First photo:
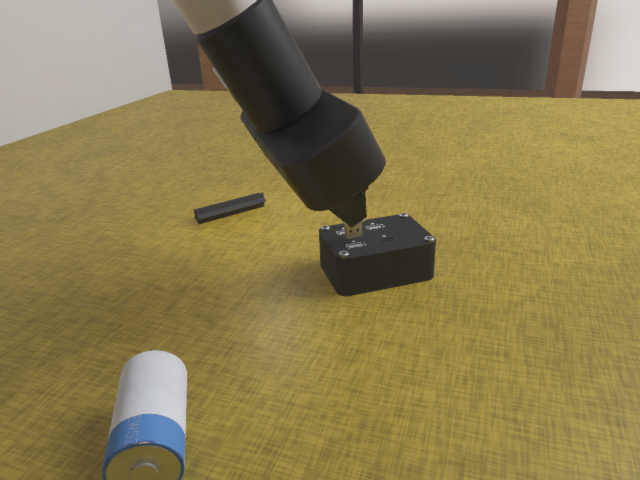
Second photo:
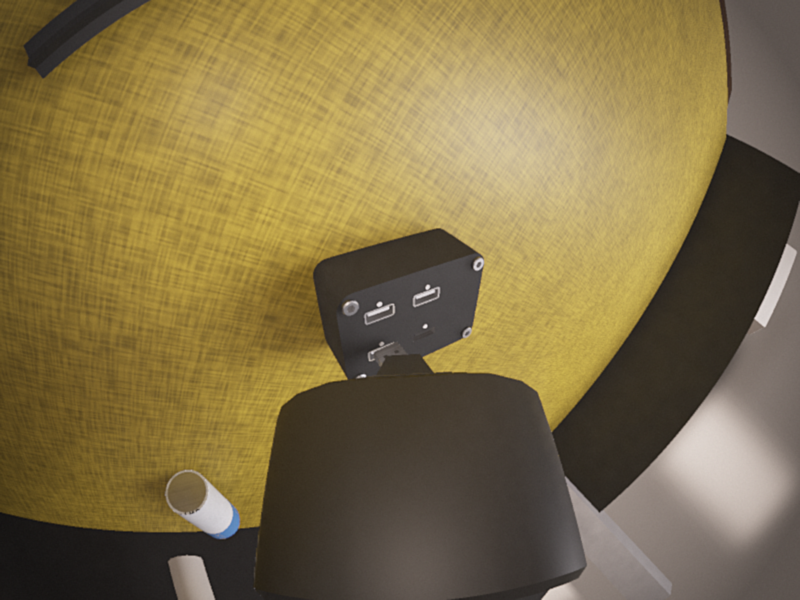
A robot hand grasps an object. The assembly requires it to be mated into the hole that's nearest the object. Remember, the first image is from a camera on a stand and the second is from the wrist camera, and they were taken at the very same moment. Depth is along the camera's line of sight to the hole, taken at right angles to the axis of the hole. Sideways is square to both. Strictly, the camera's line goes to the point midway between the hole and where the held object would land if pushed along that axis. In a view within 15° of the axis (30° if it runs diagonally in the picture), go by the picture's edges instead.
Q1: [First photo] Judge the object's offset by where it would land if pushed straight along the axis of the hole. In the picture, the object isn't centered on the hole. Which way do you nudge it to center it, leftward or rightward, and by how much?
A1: Rightward, 1.7 mm

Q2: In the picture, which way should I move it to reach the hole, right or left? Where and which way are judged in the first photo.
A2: right

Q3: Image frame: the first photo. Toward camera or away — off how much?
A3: 4.8 mm away from the camera.
